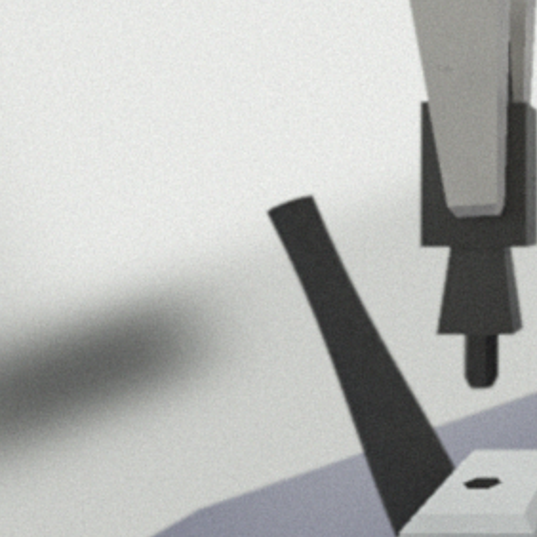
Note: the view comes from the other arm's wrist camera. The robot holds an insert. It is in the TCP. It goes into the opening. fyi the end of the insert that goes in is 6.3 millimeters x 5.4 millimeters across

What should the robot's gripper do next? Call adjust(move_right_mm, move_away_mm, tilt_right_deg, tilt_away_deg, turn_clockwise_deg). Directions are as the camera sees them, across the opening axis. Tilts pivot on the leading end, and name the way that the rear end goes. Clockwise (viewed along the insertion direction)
adjust(0.2, -0.1, 0, 1, 0)
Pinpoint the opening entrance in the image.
(482, 483)
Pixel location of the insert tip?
(481, 387)
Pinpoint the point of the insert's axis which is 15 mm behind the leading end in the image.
(481, 303)
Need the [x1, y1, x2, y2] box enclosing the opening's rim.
[462, 476, 502, 489]
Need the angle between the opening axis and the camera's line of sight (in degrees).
71
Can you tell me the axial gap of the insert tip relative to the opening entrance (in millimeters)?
17
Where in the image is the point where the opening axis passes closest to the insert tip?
(482, 387)
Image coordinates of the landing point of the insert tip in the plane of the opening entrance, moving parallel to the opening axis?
(481, 483)
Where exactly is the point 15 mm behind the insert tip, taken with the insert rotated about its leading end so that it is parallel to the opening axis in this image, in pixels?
(480, 303)
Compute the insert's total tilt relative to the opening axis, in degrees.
1
